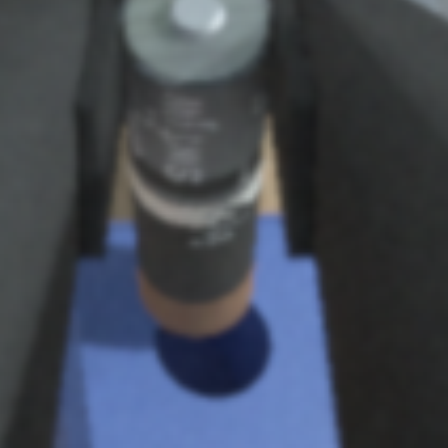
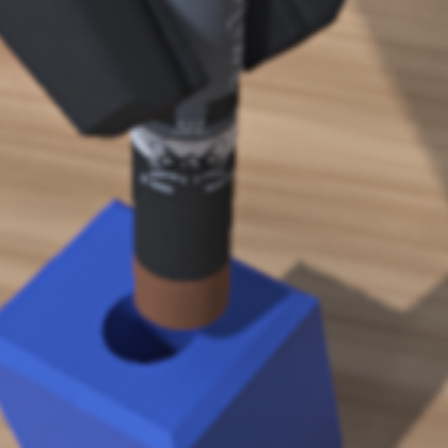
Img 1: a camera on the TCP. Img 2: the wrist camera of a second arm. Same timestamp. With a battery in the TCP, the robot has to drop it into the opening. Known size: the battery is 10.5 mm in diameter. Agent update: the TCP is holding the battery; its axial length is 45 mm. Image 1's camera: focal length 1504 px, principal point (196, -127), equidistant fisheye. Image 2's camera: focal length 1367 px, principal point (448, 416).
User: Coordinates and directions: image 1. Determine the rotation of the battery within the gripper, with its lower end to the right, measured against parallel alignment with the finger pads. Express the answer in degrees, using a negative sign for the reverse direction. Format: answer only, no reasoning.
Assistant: 0
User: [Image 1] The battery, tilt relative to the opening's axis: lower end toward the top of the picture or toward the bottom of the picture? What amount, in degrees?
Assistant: Down, 4 deg
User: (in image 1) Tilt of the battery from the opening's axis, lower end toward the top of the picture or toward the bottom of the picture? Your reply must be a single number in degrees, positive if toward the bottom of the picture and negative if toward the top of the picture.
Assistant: 4
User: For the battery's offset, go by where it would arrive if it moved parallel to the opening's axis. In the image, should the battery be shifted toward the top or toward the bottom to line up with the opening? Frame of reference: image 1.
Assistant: Toward the bottom
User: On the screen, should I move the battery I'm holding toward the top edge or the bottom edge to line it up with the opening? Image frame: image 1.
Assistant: bottom
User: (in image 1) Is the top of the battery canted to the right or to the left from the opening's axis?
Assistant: Left
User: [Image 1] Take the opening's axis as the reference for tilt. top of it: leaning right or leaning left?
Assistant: left
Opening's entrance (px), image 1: (213, 341)
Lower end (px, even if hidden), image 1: (196, 284)
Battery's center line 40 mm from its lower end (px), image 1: (196, 52)
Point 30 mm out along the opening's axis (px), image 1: (296, 225)
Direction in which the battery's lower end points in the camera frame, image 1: [0.00, 0.63, 0.77]
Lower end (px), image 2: (181, 298)
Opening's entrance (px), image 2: (150, 324)
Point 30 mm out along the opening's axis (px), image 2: (88, 135)
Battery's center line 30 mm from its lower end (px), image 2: (185, 77)
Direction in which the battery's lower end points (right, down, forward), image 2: [-0.16, 0.64, 0.75]
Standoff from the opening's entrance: 5.2 mm
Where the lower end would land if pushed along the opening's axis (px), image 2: (190, 326)
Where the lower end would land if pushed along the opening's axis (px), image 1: (185, 302)
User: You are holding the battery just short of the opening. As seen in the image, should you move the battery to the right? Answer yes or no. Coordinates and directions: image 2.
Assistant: No
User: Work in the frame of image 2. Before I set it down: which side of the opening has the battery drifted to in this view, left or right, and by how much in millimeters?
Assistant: Right, 4.2 millimeters
